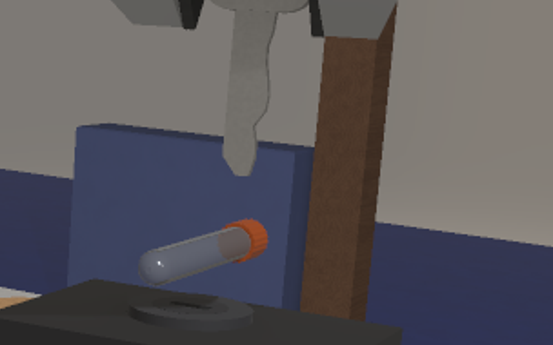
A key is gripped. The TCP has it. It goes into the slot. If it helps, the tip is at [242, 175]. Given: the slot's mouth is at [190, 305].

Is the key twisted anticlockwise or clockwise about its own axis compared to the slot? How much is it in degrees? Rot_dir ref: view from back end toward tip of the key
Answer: anticlockwise, 10 degrees
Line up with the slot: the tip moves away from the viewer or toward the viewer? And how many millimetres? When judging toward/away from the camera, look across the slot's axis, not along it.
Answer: away, 1.9 mm
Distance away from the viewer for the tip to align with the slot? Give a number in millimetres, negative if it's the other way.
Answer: +1.9
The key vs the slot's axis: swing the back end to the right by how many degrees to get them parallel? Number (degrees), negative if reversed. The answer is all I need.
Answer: 0
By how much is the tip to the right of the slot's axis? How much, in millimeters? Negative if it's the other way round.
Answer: +6.8
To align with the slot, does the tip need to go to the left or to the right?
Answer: left
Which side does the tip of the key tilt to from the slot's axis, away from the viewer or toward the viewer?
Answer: toward
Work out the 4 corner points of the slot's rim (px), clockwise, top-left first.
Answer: [167, 303], [173, 301], [213, 307], [207, 310]
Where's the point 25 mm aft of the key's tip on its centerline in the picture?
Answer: [256, 16]
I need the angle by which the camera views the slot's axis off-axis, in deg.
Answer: 78 degrees
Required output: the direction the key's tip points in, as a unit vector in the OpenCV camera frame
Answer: [-0.07, 0.99, 0.15]
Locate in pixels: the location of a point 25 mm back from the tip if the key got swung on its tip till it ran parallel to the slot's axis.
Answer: [255, 16]
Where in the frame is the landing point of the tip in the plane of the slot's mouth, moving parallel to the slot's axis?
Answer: [231, 311]
